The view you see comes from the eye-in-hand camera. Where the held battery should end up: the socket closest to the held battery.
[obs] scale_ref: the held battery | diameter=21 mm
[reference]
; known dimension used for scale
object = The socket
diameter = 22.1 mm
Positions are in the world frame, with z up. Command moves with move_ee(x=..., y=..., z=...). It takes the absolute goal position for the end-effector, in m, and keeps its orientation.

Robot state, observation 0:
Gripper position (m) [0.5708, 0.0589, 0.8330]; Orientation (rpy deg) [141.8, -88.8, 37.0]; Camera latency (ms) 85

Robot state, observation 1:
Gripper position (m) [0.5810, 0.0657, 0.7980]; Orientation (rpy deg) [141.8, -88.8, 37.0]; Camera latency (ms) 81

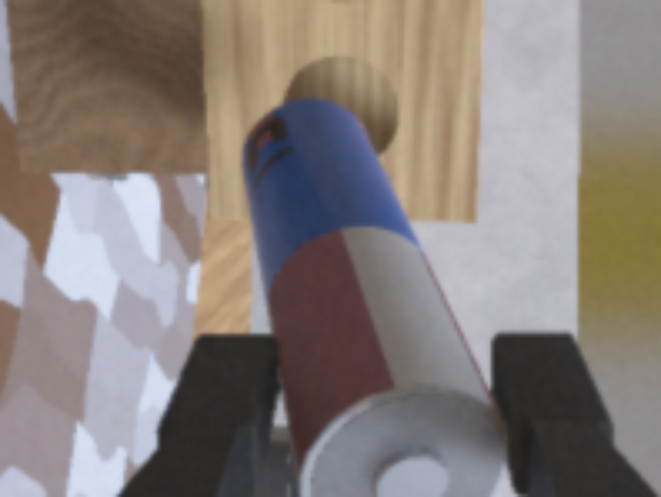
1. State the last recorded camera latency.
81 ms

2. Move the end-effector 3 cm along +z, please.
move_ee(x=0.5810, y=0.0657, z=0.8280)
